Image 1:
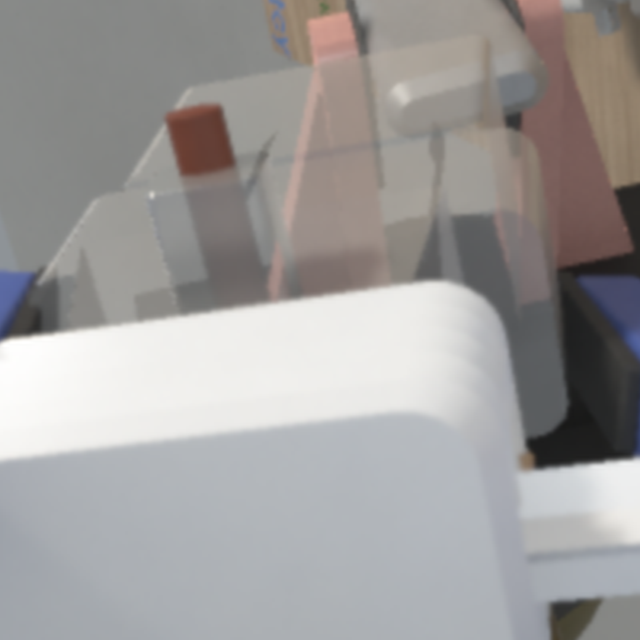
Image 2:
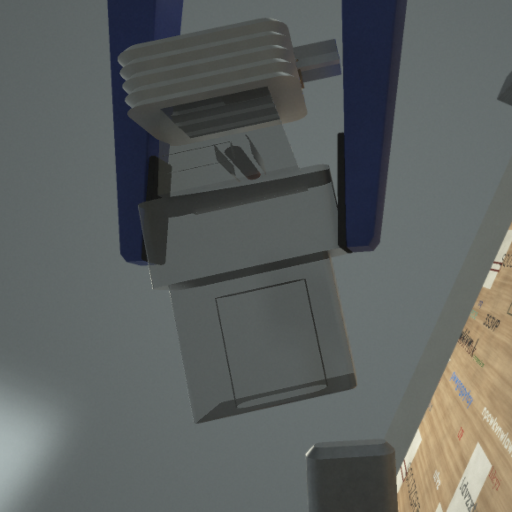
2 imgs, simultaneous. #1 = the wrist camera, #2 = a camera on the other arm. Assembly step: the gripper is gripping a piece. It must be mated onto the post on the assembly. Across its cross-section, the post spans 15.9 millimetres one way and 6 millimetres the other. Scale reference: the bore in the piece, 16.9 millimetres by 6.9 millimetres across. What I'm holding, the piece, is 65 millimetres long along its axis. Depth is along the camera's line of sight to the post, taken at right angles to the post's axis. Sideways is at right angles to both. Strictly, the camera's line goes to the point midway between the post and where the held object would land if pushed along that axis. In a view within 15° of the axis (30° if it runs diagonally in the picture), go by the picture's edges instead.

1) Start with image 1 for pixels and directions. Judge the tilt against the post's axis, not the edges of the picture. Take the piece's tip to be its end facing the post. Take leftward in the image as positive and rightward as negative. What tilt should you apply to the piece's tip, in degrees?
9°
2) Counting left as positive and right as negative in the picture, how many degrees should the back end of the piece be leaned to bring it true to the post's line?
-9°
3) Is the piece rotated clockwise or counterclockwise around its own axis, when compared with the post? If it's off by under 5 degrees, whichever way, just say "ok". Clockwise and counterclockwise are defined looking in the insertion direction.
ok
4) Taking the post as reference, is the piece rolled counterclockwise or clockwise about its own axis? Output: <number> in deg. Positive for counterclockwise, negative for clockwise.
-2
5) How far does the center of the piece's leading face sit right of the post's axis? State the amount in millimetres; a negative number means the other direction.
-11.7
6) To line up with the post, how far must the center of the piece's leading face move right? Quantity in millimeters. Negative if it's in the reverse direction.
11.7
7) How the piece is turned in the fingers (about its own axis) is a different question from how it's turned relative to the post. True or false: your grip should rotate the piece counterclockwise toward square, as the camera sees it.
False
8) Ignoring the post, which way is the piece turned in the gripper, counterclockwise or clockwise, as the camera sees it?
It's turned counterclockwise in the gripper.
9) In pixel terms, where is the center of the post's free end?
(468, 100)
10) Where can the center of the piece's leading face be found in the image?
(351, 154)
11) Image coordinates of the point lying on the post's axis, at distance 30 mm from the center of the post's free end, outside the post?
(525, 220)
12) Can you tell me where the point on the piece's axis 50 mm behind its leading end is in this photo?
(265, 453)
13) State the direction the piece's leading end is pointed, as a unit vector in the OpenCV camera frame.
[0.16, -0.45, 0.88]
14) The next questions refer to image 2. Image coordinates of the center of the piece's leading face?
(282, 395)
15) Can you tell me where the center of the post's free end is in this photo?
(350, 443)
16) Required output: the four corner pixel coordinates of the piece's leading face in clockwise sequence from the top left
(191, 425), (219, 402), (356, 371), (357, 388)
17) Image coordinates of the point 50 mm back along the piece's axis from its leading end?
(229, 132)
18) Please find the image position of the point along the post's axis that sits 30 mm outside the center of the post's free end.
(342, 274)
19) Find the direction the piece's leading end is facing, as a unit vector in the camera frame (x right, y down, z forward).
[0.21, 0.97, -0.09]
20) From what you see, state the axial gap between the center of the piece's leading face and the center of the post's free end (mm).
8.7 mm
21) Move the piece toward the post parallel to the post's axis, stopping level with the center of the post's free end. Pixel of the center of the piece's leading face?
(284, 445)
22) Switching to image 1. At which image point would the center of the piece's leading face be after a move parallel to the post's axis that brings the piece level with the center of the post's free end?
(344, 123)
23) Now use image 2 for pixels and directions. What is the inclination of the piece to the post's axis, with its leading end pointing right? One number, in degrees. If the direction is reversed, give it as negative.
10
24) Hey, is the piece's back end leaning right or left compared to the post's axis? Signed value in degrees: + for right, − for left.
-10
